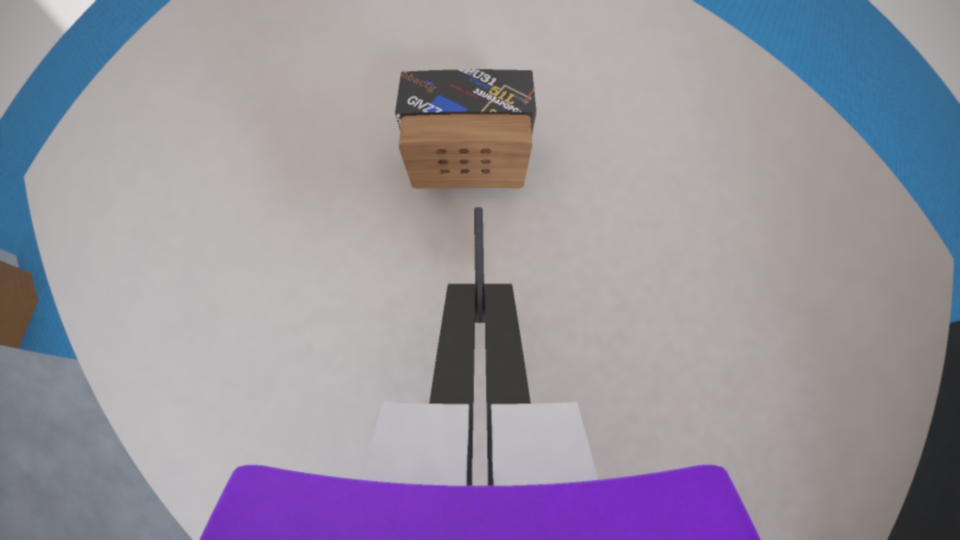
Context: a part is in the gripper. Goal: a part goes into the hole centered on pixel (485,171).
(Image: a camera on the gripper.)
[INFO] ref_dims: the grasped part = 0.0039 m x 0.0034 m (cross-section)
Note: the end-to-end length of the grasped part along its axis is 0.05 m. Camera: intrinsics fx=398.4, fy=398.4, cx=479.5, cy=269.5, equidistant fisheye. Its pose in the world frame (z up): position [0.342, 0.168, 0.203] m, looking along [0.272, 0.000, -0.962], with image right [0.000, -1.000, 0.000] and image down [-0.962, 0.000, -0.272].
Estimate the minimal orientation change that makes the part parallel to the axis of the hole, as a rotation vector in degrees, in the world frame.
[0, 4, -1]

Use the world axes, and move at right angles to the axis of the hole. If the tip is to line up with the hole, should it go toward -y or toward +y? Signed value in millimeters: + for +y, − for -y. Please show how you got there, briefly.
Move to the right ≈ 3.2 mm, along [0.00, -1.00, 0.01]
Move away from the viewer ≈ 0.2 mm, along [0.00, -0.01, -1.00]
y: 3.2 × -1.0 + 0.2 × -0.01 = -3.2 mm
Answer: -3.2

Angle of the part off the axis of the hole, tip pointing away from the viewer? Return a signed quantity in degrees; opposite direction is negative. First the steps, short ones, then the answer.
If it were straight, the part would be seen about 65° from end-on
It's seen about 69° from end-on
Its tail end leans 69 - 65 = 4° away from the viewer, so its tip points toward the viewer
Answer: -4

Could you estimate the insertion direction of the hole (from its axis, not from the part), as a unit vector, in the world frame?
[1.00, 0.00, 0.00]

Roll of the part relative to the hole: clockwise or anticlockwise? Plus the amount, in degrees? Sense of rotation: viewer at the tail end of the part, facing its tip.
Unclear from this view: probably between 7° clockwise and 44° anticlockwise. A closer look or another angle would help.
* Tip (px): (478, 208)
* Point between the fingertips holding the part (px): (480, 292)
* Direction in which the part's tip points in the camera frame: [-0.02, -0.98, 0.20]
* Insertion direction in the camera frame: [0.00, -0.96, 0.27]
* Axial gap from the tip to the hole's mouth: 18.3 mm
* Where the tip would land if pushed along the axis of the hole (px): (478, 171)
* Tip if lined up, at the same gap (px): (485, 208)
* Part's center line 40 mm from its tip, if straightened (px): (478, 298)
